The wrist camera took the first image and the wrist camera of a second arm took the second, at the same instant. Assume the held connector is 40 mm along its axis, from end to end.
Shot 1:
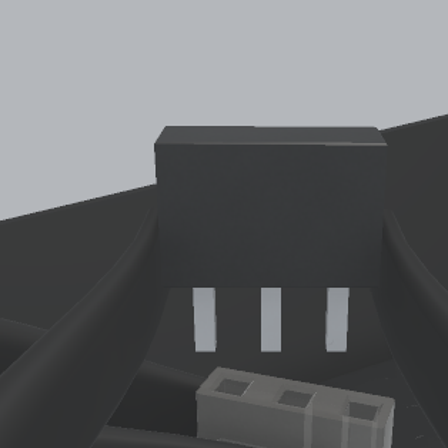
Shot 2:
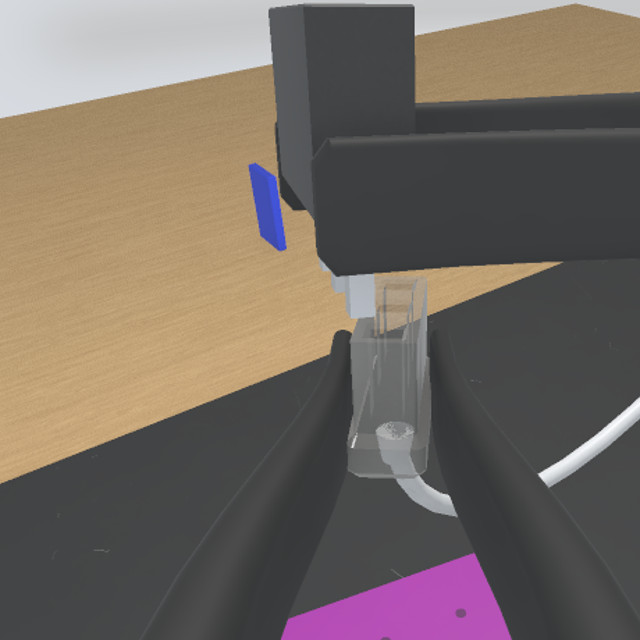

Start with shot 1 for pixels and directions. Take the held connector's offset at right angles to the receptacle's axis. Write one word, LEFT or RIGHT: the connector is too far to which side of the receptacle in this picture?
LEFT
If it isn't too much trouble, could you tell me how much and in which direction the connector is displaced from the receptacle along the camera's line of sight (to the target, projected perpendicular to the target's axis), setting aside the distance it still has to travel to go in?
9 mm away from the camera
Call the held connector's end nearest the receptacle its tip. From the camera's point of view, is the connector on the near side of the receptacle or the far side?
The far side.
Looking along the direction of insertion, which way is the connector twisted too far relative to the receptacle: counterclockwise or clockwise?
counterclockwise
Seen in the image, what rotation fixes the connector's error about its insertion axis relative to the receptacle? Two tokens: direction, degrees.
clockwise 19
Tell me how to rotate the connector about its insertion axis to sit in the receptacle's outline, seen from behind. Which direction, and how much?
Clockwise, 19 degrees
